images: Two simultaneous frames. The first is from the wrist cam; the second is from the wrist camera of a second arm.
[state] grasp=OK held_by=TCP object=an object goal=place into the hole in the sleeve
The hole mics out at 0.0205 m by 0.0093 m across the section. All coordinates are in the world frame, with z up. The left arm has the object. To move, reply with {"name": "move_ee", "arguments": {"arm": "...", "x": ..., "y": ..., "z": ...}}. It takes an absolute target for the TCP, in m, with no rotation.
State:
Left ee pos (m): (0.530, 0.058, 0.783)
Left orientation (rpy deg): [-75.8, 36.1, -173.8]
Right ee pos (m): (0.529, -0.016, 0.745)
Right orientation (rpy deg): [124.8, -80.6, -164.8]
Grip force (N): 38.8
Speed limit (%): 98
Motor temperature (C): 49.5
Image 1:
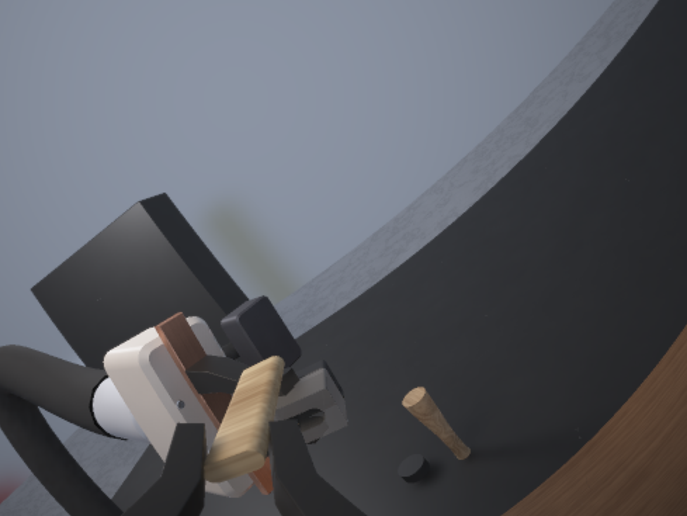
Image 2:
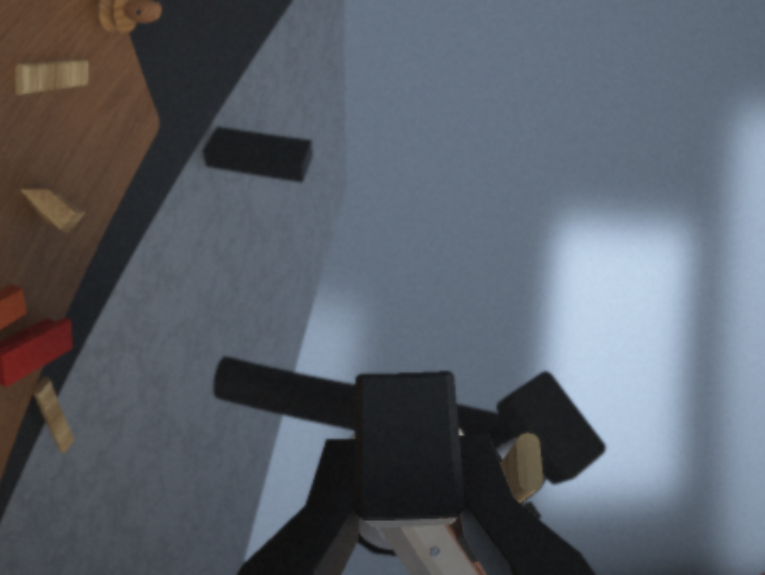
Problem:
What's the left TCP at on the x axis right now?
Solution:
0.530
